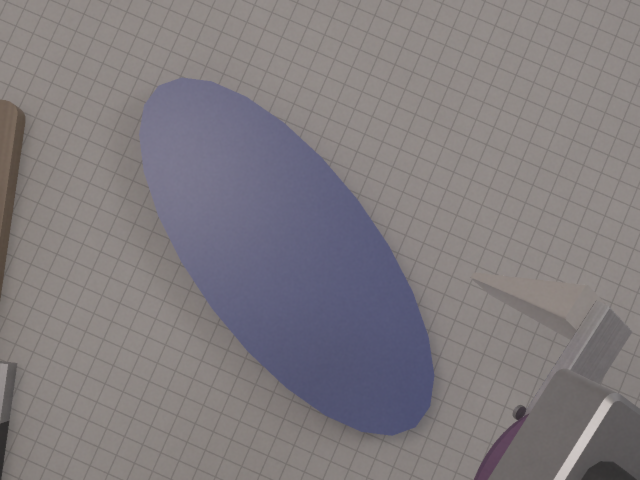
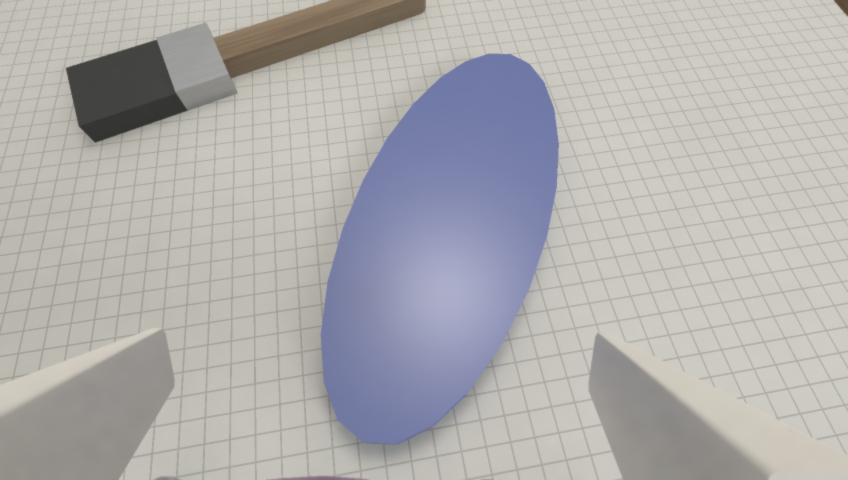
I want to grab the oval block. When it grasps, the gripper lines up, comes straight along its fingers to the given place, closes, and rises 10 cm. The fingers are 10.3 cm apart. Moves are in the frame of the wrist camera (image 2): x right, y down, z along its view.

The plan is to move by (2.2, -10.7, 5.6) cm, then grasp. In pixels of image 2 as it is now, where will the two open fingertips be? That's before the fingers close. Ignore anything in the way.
(314, 26) and (593, 29)

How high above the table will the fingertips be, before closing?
6.2 cm

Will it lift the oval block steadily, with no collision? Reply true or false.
false

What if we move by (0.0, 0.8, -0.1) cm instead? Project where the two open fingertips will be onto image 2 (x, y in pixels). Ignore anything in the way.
(167, 391) and (593, 395)

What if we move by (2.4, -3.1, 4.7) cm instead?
(313, 234) and (610, 236)

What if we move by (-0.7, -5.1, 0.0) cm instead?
(142, 146) and (564, 150)

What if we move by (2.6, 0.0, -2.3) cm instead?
(236, 387) and (766, 391)

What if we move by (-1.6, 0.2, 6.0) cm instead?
(216, 321) and (490, 323)

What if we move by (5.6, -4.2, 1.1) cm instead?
(400, 188) and (784, 192)

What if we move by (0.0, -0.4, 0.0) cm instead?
(170, 340) and (591, 344)
